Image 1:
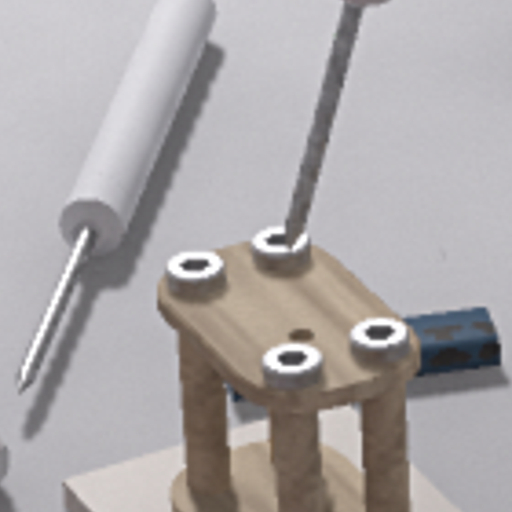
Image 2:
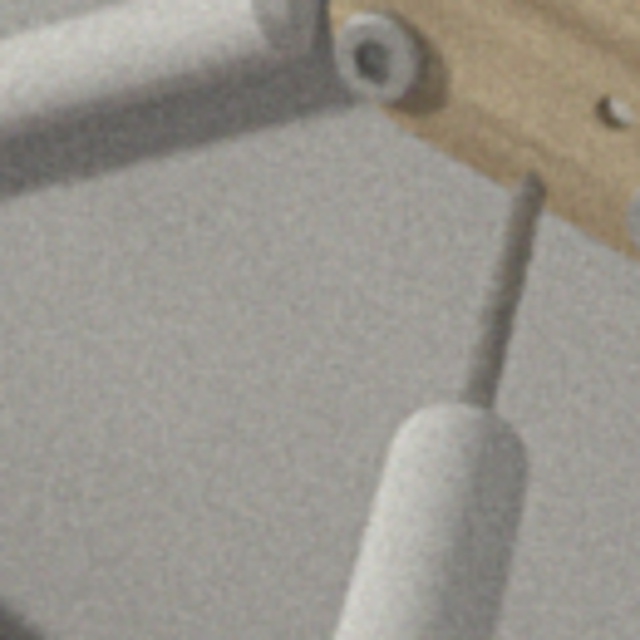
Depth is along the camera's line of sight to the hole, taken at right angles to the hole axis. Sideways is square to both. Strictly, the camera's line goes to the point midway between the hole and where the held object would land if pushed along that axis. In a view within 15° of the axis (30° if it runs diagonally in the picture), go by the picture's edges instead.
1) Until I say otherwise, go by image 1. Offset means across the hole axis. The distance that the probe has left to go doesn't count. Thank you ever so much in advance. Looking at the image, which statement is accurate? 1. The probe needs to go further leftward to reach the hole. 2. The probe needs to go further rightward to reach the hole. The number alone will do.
2
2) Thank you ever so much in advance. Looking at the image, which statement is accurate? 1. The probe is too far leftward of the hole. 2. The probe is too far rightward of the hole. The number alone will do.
1
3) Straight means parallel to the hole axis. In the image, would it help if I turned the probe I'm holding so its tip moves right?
Yes
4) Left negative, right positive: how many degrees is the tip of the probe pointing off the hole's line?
-13°
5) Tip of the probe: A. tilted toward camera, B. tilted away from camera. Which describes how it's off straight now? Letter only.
B
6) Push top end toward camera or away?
away
